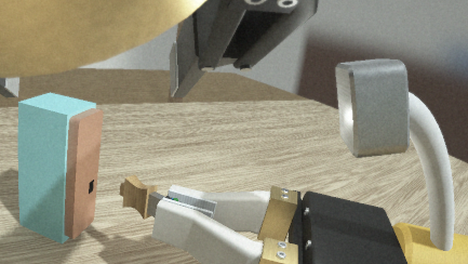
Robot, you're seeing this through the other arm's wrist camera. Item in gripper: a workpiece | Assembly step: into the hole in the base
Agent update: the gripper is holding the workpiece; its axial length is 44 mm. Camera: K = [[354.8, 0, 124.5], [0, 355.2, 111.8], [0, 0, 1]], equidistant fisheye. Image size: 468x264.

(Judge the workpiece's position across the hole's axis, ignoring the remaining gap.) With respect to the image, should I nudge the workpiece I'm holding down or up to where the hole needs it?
down

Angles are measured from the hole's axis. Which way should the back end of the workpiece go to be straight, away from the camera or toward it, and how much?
Away from the camera, 20 degrees.

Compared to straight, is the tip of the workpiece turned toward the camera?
No

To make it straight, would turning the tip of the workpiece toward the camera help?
Yes

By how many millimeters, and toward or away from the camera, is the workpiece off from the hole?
17.4 mm toward the camera.

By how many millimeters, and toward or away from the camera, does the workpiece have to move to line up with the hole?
17.4 mm away from the camera.

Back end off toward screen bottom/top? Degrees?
Toward screen bottom, 8°

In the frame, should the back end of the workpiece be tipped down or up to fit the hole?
up
